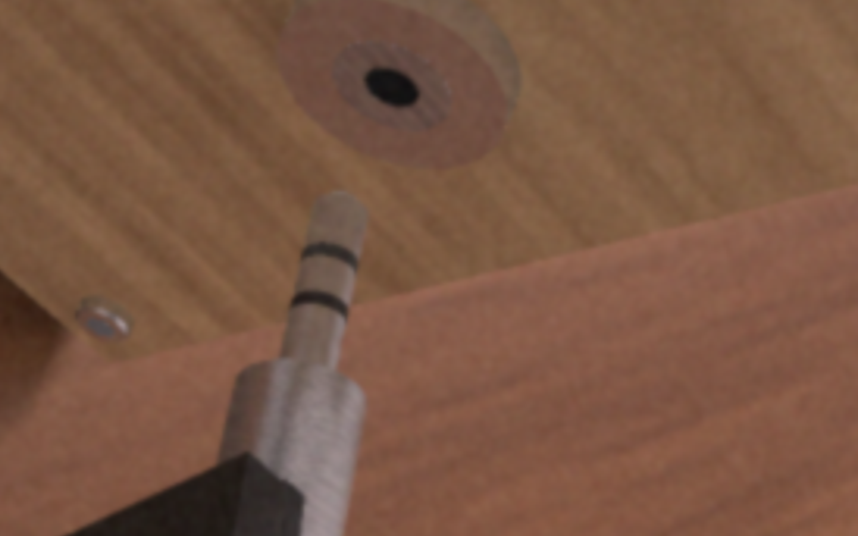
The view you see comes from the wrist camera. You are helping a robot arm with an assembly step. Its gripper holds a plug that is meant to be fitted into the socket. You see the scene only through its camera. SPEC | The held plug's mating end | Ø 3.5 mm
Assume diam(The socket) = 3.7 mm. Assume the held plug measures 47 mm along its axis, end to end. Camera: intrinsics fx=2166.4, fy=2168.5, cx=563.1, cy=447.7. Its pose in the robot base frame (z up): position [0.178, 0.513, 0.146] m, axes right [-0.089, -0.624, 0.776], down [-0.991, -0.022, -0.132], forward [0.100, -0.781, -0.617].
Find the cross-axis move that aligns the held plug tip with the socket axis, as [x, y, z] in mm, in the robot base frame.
[0.1, 0.1, 0.1]

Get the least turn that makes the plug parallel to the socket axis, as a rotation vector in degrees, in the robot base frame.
[-3, -5, -7]

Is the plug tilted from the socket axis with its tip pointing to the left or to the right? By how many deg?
left, 9.3°

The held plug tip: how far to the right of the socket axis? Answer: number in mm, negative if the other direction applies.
0.0

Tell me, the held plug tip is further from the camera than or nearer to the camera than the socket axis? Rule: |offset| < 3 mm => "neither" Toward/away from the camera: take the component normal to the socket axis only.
neither

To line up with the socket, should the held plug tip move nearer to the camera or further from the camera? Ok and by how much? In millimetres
nearer, 0.1 mm

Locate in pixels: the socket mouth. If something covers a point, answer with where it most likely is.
[391, 87]

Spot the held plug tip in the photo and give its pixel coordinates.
[341, 203]

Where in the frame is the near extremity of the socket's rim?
[399, 70]

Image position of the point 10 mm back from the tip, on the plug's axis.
[313, 338]

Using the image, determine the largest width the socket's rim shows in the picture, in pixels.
59 px

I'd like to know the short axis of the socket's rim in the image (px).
36 px

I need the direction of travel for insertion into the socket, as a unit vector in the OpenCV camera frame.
[0.27, -0.81, 0.52]

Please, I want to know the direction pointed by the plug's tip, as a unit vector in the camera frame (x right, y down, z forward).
[0.12, -0.86, 0.50]

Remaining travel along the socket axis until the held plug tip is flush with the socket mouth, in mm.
9.8 mm

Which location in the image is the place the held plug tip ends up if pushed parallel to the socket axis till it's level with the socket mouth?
[391, 88]

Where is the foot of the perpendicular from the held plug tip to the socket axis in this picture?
[341, 202]

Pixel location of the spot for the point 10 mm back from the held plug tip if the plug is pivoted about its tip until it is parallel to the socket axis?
[286, 330]
